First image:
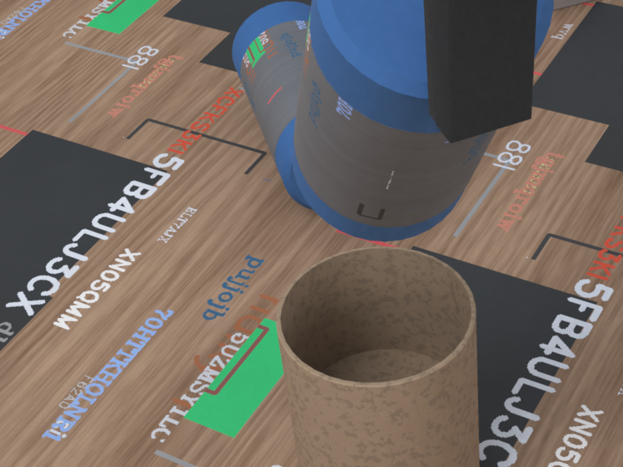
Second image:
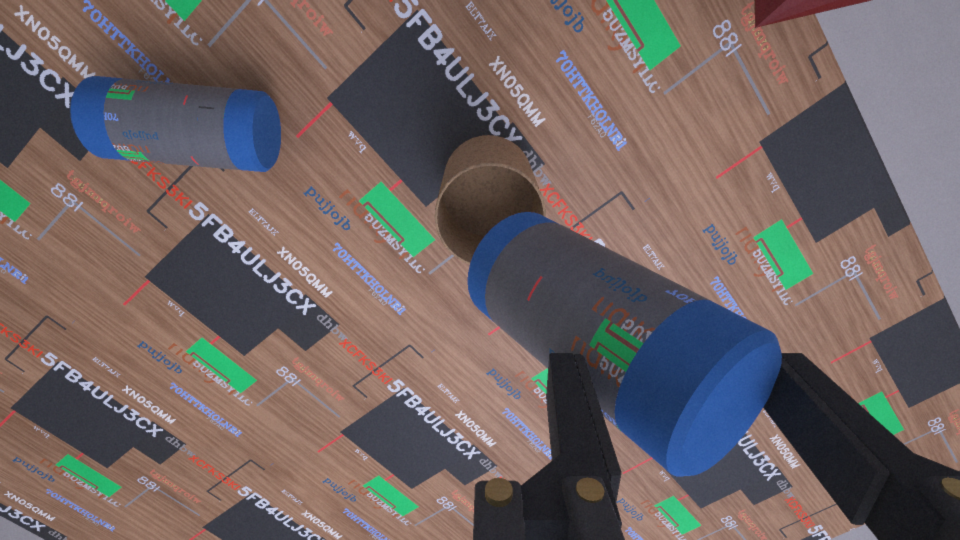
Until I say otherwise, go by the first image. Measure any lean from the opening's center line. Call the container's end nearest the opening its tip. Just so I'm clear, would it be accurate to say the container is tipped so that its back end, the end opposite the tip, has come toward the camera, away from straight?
Yes
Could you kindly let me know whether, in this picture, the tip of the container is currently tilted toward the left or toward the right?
The tip is tilted toward the left.
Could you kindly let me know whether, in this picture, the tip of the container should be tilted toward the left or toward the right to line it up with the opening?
The tip should be tilted toward the right.
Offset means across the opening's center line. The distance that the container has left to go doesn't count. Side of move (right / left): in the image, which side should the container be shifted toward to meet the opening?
Left
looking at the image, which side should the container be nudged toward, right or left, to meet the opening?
left
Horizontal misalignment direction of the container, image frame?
right
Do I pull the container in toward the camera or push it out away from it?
Push it out away from the camera, 6 mm.
